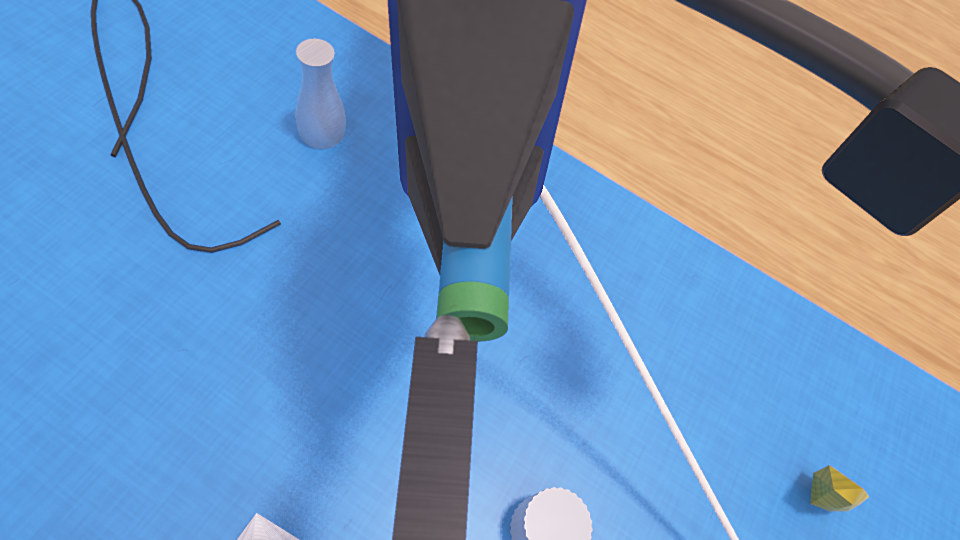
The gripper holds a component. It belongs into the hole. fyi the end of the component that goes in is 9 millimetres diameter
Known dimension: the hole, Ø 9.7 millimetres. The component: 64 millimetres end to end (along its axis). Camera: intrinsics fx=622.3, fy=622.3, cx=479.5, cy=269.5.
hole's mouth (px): (471, 326)
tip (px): (448, 321)
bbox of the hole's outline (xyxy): [449, 316, 494, 336]
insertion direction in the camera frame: [0.05, -0.86, 0.51]
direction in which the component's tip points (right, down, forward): [0.05, -0.86, 0.51]
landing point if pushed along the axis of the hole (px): (449, 310)

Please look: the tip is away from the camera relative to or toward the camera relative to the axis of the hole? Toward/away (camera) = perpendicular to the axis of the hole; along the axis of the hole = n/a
toward
